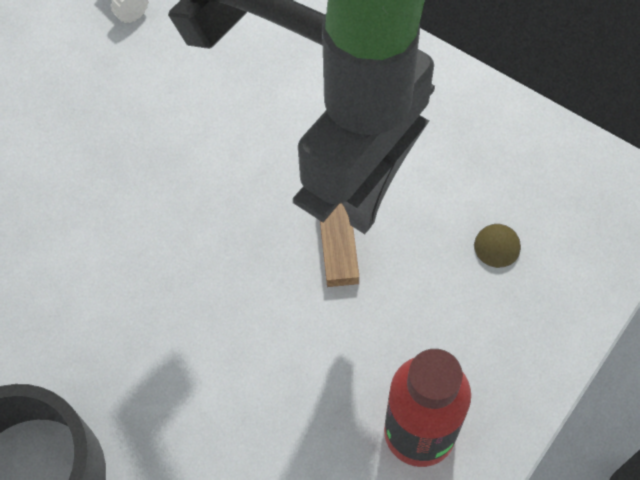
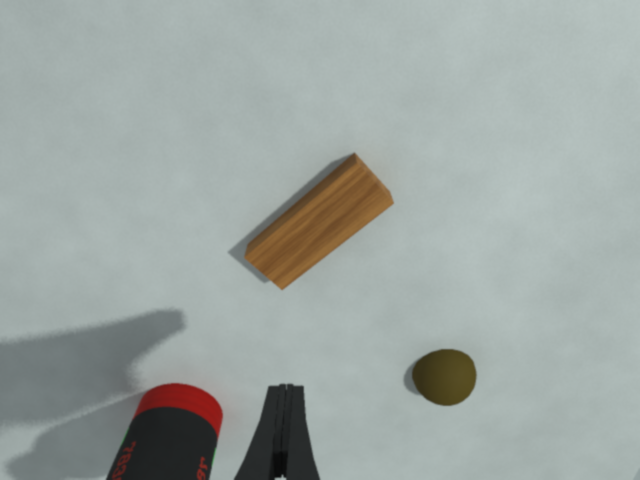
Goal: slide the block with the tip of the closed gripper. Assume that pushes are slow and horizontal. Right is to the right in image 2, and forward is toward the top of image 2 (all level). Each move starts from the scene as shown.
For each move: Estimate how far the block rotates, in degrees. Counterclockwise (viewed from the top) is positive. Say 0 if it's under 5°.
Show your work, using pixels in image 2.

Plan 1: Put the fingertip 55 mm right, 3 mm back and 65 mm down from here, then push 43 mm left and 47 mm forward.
Center of mass: [316, 224]
Path: [423, 281] to [324, 179]
Looking along the push, its line passes 15 mm right of the center of mass.
Pushing on the right turns it counterclockwise.
Answer: 47

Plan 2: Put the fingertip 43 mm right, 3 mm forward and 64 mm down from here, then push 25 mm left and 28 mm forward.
Center of mass: [316, 224]
Path: [397, 270] to [338, 210]
Looking along the push, its line passes 11 mm right of the center of mass.
Pushing on the right turns it counterclockwise.
Answer: 29

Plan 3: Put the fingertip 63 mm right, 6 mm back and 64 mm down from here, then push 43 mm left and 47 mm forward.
Center of mass: [316, 224]
Path: [443, 288] to [346, 186]
Looking along the push, its line passes 20 mm right of the center of mass.
Pushing on the right turns it counterclockwise.
Answer: 34

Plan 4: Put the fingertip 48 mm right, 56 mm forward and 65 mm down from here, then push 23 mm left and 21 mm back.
Center of mass: [316, 224]
Path: [422, 147] to [357, 200]
Looking along the push, its line passes 3 mm left of the center of mass.
That leaves almost no lever to turn it.
Answer: 0

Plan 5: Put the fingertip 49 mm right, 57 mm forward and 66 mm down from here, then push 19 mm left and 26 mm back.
Center of mass: [316, 224]
Path: [424, 145] to [370, 209]
Looking along the push, its line passes 13 mm left of the center of mass.
Pushing on the left turns it clockwise.
Answer: -13

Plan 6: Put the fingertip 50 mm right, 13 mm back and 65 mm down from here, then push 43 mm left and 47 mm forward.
Center of mass: [316, 224]
Path: [409, 299] to [311, 202]
Looking along the push, its line passes 5 mm right of the center of mass.
Pushing on the right turns it counterclockwise.
Answer: 43
